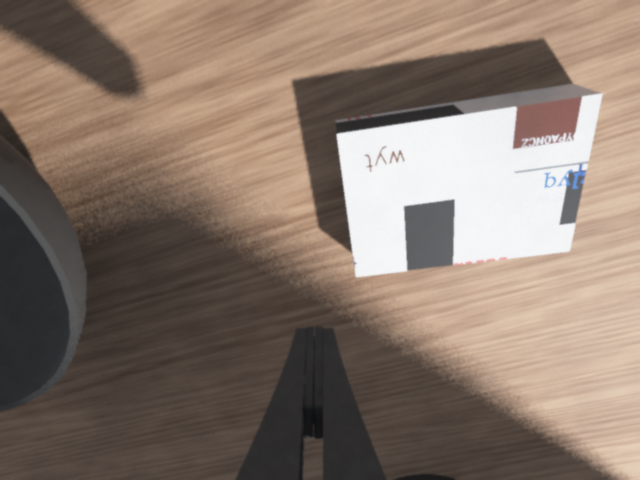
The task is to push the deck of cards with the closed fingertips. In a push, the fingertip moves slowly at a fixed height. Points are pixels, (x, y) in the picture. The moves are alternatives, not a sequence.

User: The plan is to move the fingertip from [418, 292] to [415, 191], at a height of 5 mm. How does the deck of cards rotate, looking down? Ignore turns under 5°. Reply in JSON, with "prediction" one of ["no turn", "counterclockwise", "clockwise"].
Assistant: {"prediction": "clockwise"}

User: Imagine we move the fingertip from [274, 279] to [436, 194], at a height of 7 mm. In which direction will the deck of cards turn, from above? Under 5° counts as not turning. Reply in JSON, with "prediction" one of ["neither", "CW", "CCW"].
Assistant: {"prediction": "neither"}

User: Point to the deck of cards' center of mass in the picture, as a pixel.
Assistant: [456, 187]

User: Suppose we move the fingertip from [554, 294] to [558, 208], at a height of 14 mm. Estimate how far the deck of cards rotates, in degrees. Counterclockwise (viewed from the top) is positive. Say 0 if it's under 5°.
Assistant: 20

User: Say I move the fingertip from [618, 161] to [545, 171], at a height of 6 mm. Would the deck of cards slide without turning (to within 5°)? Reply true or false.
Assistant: true
